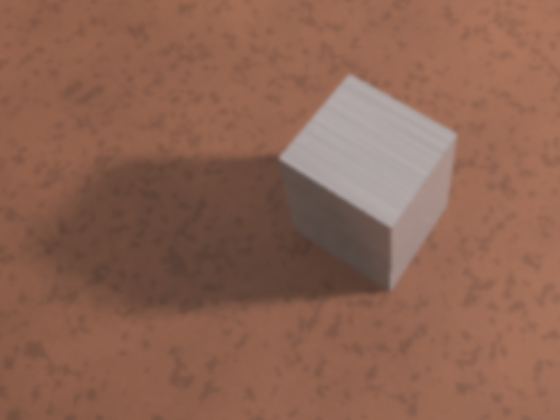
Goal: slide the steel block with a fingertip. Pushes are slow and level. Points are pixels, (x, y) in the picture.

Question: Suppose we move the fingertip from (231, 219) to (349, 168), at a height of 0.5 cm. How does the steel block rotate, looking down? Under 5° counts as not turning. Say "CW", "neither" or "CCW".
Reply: CW
